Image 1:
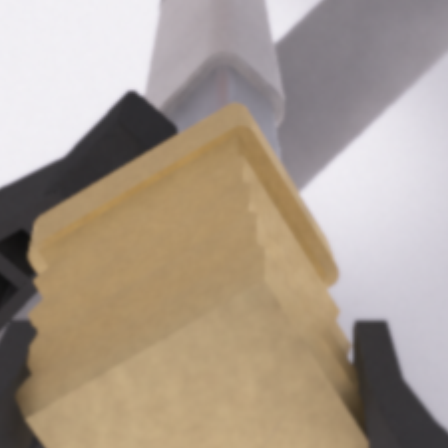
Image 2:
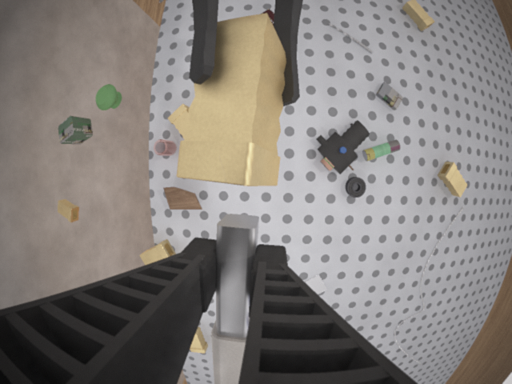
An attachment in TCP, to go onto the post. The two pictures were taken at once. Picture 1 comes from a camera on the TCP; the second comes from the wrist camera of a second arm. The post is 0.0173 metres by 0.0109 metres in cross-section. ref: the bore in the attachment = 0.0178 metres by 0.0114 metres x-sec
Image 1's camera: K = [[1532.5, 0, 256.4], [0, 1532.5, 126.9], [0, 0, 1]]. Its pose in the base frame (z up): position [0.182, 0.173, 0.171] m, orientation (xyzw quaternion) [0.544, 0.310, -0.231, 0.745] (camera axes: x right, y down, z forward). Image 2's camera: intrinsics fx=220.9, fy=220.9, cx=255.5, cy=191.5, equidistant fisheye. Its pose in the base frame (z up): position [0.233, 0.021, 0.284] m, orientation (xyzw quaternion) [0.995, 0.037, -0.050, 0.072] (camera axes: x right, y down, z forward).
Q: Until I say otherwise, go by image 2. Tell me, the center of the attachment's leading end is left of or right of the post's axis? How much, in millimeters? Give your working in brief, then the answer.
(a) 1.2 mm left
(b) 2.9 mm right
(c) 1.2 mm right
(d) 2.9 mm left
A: Leading end at (232, 181), post at (240, 220)
Gap along the axis ≈ 11.3 mm
Pushed straight on, it lands at (230, 220)
Its miss has a component of 9.9 px left
Scale that way ≈ 3.37 px/mm
Offset = 9.9 / 3.37 = 2.9 mm
=> d

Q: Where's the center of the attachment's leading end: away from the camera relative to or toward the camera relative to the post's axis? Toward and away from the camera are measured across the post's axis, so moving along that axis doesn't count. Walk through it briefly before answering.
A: Image 2: leading end at (232, 181), post at (240, 220)
Image 1: leading end at (183, 235), post at (209, 211)
Let g be the gap along the axis, d the offset away from image 2's camera, and s the offset to the right in image 2
s ≈ -2.9 mm
In image 2 it looks 10.8 mm out along the axis: 0.97 g + 0.23 d + 0.01 s = 10.8
In image 1 it looks 2.7 mm out along the axis: 0.32 g - 0.79 d + 0.53 s = 2.7
Solving: g = 11.3 mm, d = -0.8 mm
=> toward

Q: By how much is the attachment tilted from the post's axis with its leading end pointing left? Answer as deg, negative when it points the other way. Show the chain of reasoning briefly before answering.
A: Leading end at (232, 181)
30 mm back along its center line: (244, 83)
If it were straight, that would be at (239, 82)
The difference has a component of 4.5 px right
At about 3.32 px/mm, that's 4.5 / 3.32 = 1.4 mm
Its tail end leans asin(1.4 / 30) = 3° that way, so its leading end points left
=> 3

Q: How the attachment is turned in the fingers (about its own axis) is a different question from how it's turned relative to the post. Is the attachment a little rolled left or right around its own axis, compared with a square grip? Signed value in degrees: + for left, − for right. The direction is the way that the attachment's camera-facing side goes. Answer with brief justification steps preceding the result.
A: Across its leading end, its midline runs from (202, 178) to (266, 186)
Square in the fingers, that would run from (214, 179) to (254, 185)
So it's rolled about 31° right
=> -31

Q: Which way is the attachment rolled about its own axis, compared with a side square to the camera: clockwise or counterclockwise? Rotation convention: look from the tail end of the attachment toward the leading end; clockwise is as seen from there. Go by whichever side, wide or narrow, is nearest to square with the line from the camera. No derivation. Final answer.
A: clockwise

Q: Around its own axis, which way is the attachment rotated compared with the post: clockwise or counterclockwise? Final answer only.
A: clockwise

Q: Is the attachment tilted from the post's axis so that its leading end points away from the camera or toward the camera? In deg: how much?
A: toward, 1 degree
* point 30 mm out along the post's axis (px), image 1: (208, 306)
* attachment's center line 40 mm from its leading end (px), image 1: (197, 392)
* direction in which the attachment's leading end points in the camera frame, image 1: [-0.08, -0.27, 0.96]
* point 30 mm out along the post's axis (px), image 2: (246, 119)
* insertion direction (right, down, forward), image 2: [-0.07, 0.99, 0.10]
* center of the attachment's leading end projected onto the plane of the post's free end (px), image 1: (184, 203)

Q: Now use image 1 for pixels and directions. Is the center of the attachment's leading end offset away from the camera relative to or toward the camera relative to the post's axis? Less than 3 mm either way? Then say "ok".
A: ok

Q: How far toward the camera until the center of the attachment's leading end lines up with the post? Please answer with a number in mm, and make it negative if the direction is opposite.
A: -0.9

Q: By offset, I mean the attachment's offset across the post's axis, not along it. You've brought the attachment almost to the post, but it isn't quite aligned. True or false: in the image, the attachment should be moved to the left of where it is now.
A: False

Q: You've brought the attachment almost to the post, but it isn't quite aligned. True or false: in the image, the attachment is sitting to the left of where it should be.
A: True
